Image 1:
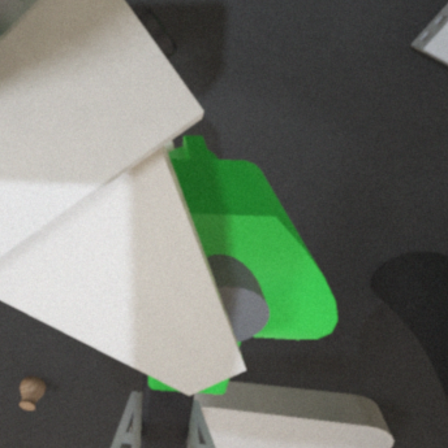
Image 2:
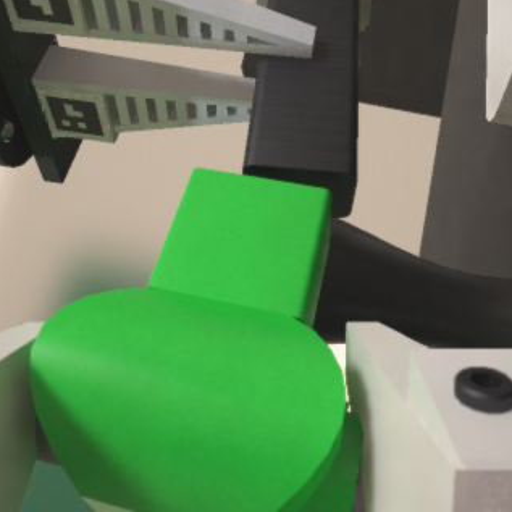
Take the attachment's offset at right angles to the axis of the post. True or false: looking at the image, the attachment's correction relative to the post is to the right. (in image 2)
True

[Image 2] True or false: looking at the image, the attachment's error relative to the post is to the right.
False

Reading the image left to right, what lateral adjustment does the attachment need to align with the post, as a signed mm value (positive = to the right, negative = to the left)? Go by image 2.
+6.0 mm

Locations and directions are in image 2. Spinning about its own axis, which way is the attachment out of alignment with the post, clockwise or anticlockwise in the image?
It's out anticlockwise.

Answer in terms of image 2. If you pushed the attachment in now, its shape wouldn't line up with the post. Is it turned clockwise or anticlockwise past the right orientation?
It's turned anticlockwise past it.

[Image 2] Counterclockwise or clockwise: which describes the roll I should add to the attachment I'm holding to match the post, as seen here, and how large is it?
Clockwise, 3°.

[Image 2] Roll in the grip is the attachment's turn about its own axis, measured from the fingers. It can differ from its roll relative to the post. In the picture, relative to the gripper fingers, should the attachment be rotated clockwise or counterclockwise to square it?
It should be rotated clockwise.

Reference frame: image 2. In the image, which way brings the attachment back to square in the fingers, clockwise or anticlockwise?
clockwise

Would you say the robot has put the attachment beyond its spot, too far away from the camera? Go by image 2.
Yes

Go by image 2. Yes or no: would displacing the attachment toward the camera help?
Yes

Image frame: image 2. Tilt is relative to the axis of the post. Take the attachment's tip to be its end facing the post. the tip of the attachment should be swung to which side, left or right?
left

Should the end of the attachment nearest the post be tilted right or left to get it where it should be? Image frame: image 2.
left
